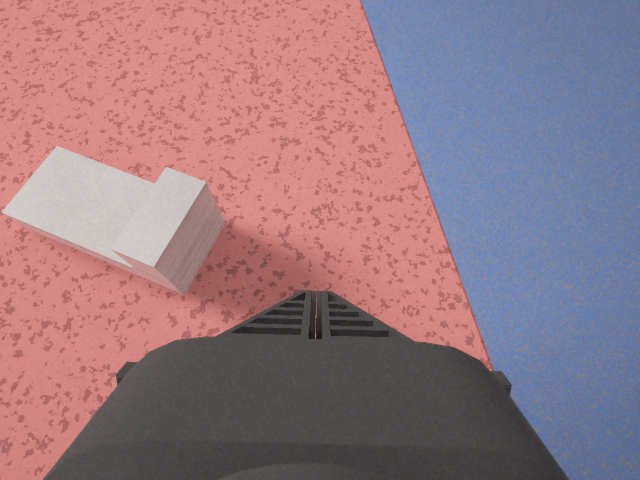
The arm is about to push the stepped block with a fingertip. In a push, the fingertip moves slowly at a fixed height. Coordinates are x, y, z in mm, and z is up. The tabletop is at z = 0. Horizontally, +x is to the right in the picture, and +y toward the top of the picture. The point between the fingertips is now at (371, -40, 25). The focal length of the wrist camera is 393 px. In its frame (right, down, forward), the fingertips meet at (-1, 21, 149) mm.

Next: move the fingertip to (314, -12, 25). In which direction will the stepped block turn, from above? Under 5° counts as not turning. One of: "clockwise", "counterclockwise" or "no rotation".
no rotation
